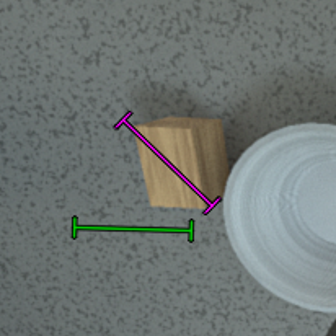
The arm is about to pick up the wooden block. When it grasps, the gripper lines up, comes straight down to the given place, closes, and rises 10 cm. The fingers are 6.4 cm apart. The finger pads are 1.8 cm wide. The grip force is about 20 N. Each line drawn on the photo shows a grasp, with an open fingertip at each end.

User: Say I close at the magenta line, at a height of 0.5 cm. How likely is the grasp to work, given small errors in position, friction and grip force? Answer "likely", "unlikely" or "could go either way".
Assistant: unlikely
